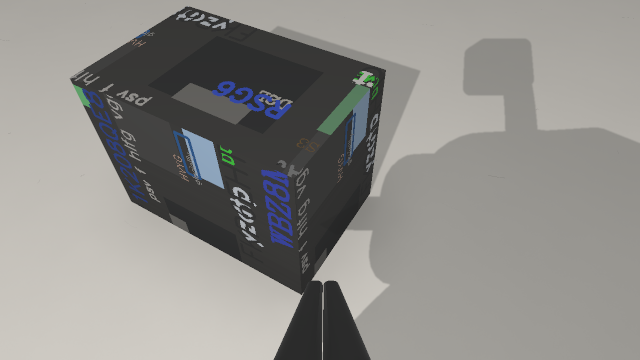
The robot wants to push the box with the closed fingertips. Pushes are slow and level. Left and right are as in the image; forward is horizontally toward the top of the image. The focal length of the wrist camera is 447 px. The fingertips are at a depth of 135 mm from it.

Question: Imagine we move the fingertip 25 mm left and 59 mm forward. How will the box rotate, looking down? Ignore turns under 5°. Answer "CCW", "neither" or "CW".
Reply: CCW

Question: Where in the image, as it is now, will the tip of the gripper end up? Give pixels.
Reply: [257, 160]

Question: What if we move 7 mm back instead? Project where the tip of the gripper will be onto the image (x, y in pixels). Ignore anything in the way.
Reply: [323, 320]

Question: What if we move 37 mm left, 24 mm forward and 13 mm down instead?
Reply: [218, 254]
